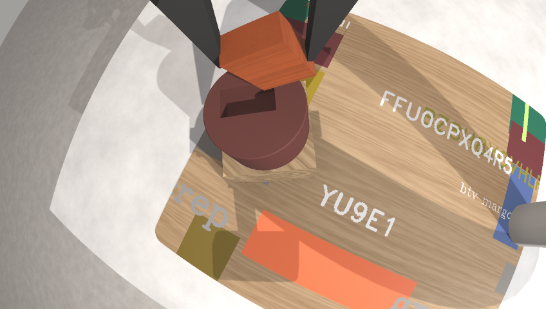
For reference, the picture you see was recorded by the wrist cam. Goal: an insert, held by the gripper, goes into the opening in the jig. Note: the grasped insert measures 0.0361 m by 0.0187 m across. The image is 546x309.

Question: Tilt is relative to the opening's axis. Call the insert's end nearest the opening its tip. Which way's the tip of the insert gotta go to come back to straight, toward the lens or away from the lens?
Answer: Toward
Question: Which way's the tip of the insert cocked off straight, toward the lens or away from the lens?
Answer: Away
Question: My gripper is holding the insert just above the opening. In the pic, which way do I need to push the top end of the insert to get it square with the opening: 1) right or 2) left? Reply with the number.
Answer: 1
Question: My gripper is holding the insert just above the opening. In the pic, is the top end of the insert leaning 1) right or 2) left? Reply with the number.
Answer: 2
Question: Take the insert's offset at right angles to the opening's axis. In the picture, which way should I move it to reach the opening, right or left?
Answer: left
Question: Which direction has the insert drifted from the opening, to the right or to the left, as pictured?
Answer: It has drifted to the right.
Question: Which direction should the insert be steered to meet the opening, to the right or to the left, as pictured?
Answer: It should be steered to the left.
